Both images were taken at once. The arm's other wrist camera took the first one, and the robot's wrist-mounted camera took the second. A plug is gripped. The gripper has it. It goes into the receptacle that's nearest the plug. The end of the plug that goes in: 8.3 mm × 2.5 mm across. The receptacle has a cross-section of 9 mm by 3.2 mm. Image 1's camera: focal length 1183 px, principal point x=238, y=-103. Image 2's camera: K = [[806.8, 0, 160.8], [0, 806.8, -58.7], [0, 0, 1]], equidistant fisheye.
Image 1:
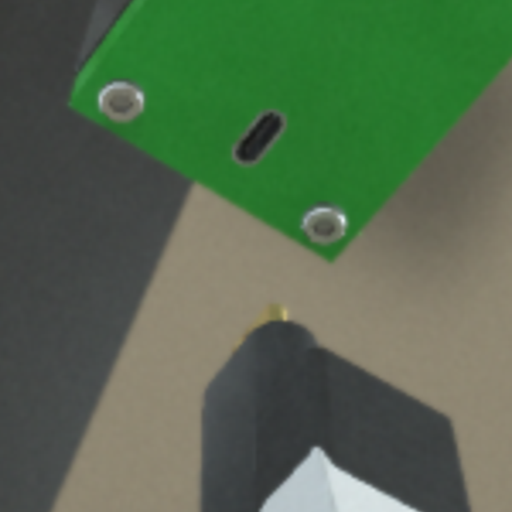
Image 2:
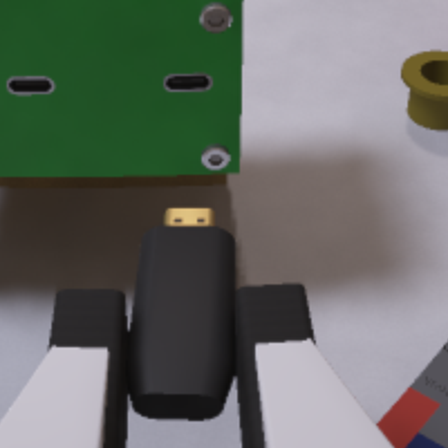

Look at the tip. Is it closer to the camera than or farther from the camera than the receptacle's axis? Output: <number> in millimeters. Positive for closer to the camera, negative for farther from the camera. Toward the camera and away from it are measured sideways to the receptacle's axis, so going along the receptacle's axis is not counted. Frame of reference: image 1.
1
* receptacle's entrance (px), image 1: x=259, y=137
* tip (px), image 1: x=259, y=330
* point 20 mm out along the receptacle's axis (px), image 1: x=257, y=223
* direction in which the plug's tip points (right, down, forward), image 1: [-0.01, -0.29, 0.96]
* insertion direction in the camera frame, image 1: [0.02, -0.35, 0.94]
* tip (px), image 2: x=190, y=212
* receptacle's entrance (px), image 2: x=187, y=82
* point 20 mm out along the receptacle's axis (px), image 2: x=190, y=140
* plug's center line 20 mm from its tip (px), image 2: x=184, y=302
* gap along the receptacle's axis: 40 mm
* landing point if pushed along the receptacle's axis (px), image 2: x=184, y=82
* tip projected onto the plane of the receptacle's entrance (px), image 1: x=261, y=134
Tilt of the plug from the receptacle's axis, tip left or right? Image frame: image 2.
right
